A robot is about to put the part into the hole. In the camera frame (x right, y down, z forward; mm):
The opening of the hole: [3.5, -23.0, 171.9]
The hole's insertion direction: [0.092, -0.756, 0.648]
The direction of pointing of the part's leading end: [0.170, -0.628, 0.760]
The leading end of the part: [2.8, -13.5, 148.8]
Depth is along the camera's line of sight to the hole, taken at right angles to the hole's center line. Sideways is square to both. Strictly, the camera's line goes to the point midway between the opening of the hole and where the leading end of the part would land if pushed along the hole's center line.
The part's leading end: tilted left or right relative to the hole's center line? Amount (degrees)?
5° right

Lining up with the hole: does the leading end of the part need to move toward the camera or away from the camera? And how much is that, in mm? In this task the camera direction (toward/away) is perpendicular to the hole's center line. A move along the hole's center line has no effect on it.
11.4 mm away

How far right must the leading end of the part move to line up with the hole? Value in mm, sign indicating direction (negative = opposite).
-0.6

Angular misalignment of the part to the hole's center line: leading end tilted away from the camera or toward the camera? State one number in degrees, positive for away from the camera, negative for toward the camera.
9
